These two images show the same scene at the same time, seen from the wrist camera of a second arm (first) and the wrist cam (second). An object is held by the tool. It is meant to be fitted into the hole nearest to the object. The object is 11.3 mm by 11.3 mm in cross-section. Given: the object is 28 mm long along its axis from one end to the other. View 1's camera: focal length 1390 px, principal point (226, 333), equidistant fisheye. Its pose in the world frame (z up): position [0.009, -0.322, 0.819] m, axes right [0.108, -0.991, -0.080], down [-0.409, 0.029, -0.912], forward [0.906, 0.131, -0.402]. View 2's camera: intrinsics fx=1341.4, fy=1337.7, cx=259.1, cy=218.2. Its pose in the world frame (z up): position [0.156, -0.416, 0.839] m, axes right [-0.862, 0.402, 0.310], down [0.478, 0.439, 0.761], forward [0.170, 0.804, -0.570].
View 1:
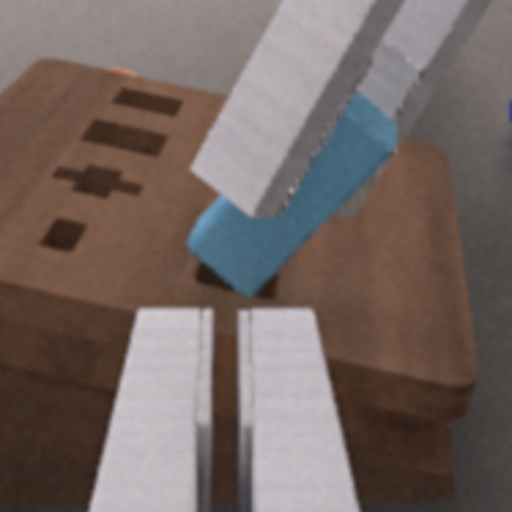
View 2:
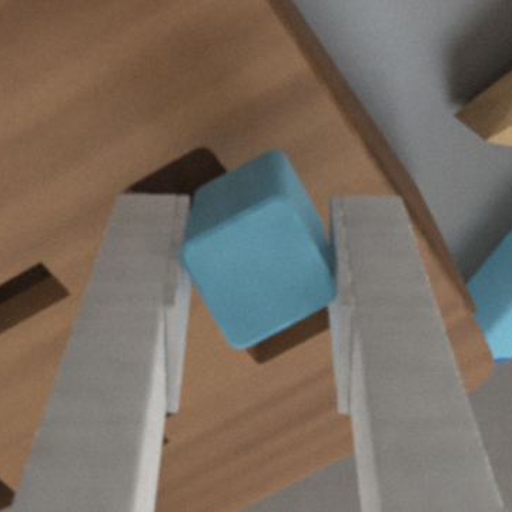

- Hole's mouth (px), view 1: (238, 274)
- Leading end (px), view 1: (223, 258)
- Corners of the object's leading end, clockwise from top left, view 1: (201, 219), (258, 267), (246, 299), (186, 248)
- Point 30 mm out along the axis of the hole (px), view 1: (284, 72)
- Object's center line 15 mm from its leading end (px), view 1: (296, 182)
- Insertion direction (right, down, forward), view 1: [-0.20, 0.88, 0.42]
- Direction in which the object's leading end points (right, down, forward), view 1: [-0.63, 0.64, 0.44]
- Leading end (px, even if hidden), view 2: (259, 212)
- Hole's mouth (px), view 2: (188, 203)
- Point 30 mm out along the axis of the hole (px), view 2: (233, 390)
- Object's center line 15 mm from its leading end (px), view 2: (259, 241)
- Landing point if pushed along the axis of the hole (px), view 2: (251, 187)
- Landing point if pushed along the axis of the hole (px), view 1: (216, 290)

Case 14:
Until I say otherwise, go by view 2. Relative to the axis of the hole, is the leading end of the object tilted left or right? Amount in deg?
4° right

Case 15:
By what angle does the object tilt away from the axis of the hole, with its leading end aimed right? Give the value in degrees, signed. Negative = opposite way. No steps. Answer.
4

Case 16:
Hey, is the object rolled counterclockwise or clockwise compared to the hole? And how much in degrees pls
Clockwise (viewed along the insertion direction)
2° clockwise

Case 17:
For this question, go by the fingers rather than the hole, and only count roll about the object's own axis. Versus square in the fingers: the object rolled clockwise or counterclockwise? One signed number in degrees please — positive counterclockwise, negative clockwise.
29

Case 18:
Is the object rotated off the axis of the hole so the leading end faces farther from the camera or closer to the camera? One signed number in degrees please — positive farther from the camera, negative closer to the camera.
28

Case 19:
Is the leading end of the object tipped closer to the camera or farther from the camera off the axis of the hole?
Farther
